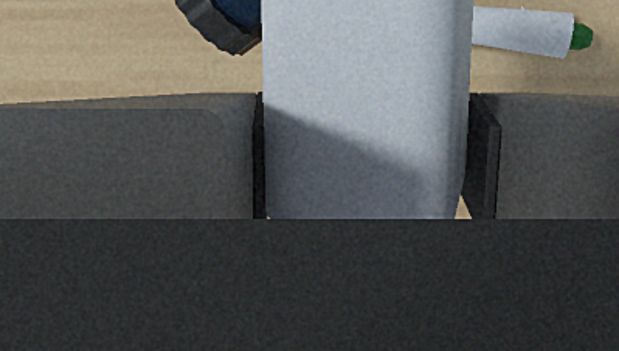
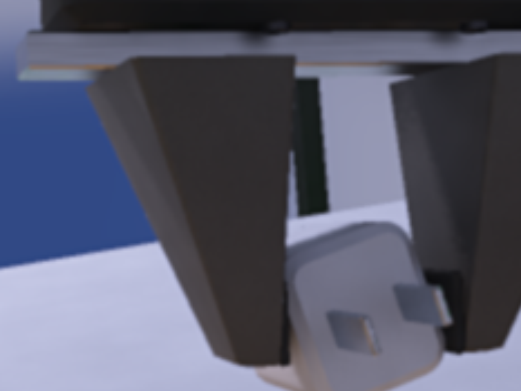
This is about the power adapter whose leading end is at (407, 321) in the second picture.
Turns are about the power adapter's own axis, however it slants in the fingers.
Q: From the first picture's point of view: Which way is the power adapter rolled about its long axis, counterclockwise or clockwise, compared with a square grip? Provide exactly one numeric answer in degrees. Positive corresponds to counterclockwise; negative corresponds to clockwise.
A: -18
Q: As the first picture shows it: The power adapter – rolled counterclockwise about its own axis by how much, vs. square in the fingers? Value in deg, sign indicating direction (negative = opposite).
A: -18
